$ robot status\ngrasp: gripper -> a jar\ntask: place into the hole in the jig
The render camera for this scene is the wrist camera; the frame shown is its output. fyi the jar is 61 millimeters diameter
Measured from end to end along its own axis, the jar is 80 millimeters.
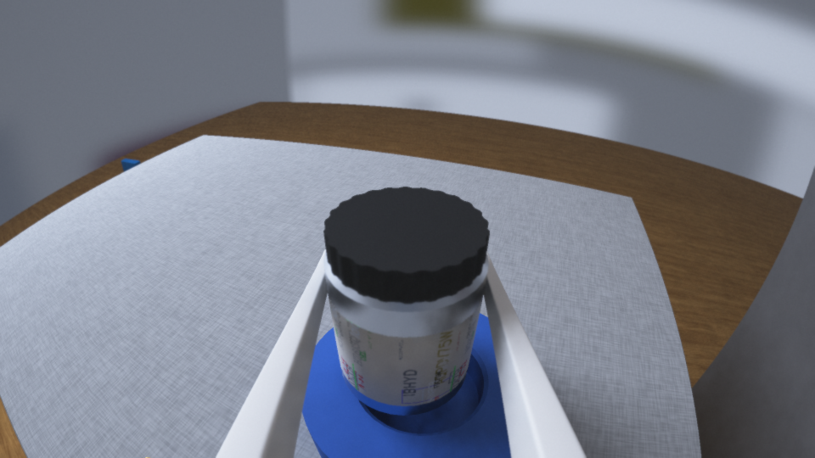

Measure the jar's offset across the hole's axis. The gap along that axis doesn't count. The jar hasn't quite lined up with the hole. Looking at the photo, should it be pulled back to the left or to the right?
It should be pulled back to the right.
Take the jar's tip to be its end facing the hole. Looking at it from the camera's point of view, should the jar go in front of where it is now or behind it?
front
